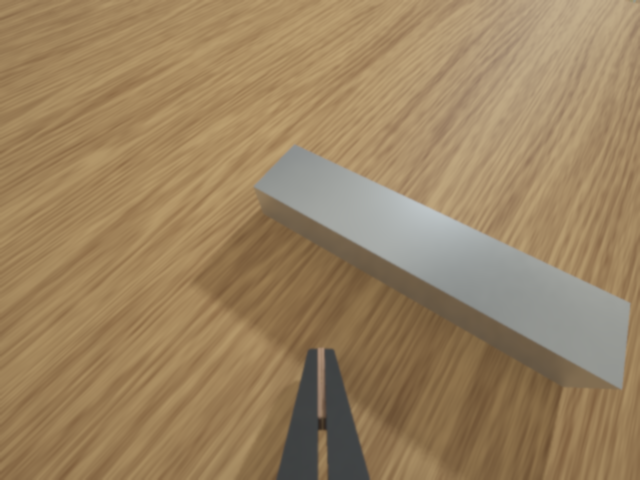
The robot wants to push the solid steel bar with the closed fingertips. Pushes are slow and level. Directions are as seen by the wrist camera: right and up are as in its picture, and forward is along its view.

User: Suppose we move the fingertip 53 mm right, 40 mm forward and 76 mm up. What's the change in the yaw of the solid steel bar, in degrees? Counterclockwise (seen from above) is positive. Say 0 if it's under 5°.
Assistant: -41
